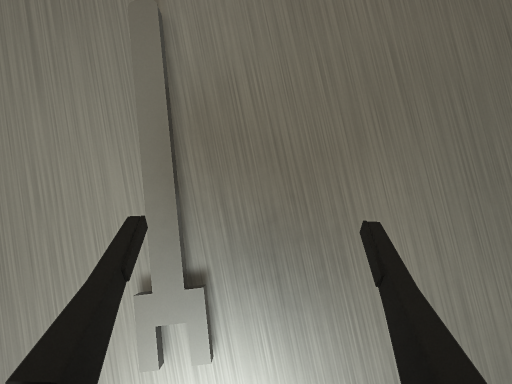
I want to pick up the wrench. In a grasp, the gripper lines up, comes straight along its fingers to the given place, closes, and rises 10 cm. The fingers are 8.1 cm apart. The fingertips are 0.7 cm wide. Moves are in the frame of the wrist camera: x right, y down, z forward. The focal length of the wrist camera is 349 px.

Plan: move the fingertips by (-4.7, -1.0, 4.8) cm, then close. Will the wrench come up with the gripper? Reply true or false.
true

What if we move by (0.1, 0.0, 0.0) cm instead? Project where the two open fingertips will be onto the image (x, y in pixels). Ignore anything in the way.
(148, 221) and (362, 226)

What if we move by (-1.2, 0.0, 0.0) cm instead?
(114, 221) and (328, 226)

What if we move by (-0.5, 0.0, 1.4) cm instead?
(145, 218) and (339, 222)

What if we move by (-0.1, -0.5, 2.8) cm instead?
(164, 205) and (341, 209)

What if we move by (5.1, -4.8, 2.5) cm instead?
(277, 110) and (457, 114)

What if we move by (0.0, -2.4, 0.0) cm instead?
(146, 156) and (360, 161)

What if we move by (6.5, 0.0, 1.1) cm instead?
(313, 219) and (511, 223)
